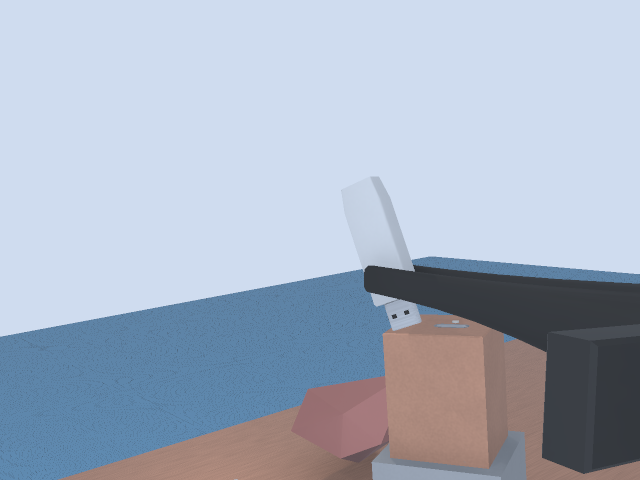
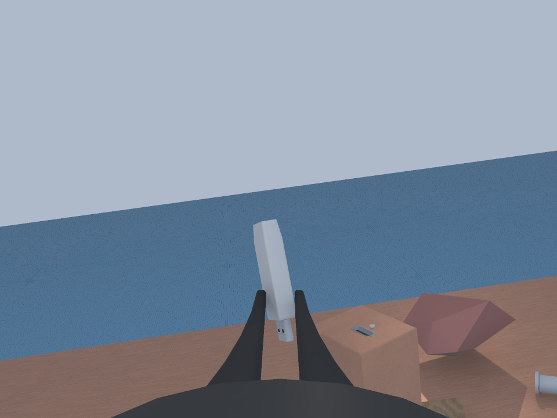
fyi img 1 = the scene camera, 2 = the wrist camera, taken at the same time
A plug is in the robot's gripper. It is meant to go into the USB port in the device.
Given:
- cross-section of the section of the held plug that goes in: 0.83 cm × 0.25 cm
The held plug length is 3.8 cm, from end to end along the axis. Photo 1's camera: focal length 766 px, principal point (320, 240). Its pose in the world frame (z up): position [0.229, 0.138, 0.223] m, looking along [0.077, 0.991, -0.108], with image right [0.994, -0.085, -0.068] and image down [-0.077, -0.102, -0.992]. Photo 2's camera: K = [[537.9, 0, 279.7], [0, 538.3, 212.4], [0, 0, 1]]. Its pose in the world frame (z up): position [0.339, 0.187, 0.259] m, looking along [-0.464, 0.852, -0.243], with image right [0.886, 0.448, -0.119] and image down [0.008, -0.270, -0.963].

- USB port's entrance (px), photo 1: (451, 325)
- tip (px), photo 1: (407, 326)
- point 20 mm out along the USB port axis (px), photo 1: (447, 254)
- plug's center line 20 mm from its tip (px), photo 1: (381, 249)
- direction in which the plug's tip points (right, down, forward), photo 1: [0.30, 0.94, -0.14]
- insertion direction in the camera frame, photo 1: [0.07, 0.99, 0.11]
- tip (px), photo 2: (286, 340)
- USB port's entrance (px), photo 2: (362, 330)
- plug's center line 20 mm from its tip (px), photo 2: (274, 277)
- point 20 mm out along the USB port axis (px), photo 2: (357, 275)
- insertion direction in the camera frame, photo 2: [0.12, 0.96, 0.24]
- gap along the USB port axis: 6.3 mm
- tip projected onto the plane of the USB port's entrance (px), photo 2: (288, 358)
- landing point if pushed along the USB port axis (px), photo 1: (408, 351)

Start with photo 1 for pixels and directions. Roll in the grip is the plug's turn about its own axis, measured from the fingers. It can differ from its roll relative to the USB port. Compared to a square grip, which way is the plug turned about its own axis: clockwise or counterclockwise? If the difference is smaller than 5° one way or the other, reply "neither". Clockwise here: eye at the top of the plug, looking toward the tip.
counterclockwise

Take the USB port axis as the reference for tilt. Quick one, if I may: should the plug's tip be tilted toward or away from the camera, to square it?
Away

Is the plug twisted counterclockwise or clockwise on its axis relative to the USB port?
clockwise

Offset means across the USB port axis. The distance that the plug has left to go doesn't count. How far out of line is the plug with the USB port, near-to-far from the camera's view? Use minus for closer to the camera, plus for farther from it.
-26.0 mm

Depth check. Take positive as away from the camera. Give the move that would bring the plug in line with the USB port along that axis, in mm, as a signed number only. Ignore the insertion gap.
+26.0

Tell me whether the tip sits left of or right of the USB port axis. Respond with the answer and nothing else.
left

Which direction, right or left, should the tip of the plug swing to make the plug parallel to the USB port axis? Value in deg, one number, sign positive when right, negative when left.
-15

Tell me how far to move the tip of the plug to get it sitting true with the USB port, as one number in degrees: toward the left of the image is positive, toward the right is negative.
15°

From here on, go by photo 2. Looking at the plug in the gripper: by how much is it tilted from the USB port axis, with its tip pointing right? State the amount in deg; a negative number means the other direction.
5

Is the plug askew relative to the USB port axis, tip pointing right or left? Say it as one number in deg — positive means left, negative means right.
-5
